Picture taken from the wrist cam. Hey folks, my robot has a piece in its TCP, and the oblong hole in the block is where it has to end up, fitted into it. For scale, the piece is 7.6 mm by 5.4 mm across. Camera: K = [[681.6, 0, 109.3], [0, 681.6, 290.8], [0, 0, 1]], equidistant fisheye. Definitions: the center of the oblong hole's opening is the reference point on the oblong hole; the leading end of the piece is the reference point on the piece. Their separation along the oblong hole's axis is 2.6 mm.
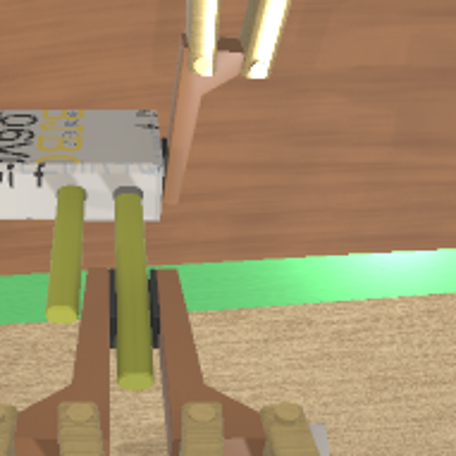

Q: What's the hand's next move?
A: It's lined up and straight, so slide it straight in.
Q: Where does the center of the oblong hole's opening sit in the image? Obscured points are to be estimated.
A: x=128, y=195
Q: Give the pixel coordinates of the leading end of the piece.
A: x=128, y=200
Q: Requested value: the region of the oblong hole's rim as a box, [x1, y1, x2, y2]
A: [112, 185, 143, 205]
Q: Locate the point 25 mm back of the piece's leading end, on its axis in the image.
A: x=130, y=257
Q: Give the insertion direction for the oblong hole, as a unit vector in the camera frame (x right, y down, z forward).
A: [0.00, -0.66, 0.75]
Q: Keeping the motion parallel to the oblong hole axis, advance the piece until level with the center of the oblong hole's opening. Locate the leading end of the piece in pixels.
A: x=128, y=195
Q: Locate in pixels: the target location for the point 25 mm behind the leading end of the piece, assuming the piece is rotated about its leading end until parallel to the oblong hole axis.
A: x=130, y=257
